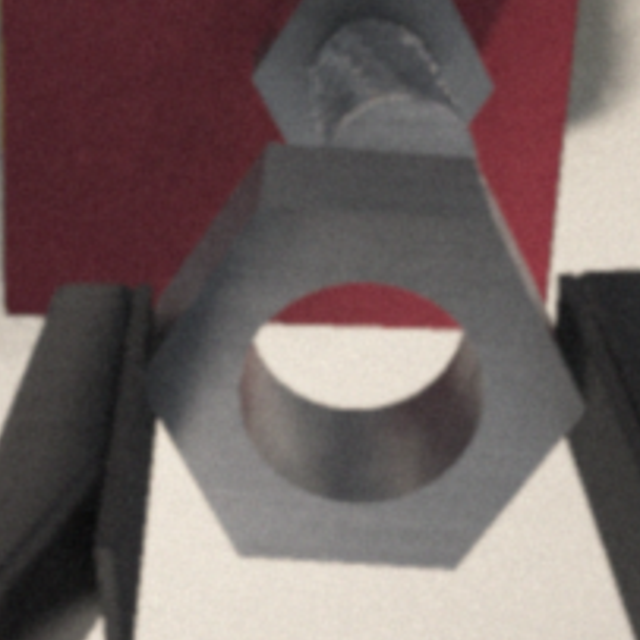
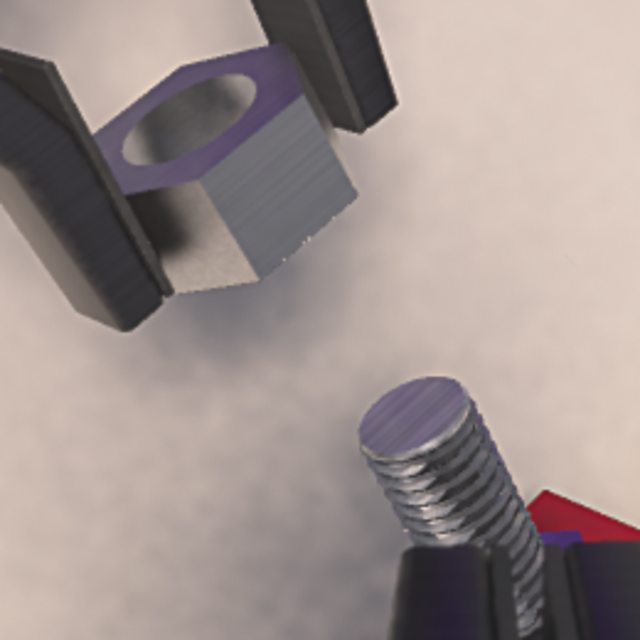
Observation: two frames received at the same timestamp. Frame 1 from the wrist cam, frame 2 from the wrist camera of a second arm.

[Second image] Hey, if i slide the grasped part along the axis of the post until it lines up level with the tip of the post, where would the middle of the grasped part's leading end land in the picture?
(374, 447)

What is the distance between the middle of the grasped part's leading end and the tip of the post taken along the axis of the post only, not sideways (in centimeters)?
4.47 cm

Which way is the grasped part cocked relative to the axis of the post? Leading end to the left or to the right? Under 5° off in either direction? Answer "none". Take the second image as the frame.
none

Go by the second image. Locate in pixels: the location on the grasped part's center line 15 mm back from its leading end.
(196, 131)

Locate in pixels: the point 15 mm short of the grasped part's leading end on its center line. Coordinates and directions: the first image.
(360, 384)

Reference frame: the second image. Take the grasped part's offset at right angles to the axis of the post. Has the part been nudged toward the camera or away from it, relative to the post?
Toward it

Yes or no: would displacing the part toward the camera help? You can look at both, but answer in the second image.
No

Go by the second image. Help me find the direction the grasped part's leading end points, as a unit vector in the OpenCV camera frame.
[0.38, 0.71, 0.59]

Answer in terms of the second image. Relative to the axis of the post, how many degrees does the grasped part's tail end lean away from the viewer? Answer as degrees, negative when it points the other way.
-2

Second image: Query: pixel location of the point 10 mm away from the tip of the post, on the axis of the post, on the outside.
(386, 366)

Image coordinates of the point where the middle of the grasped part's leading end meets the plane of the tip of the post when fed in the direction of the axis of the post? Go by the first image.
(333, 166)

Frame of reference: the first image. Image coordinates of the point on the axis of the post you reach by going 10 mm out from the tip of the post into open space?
(408, 196)

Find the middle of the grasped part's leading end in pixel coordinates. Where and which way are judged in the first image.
(356, 311)

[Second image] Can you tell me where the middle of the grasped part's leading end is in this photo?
(247, 217)

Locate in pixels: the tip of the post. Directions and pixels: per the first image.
(400, 170)

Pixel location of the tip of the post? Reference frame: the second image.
(411, 414)
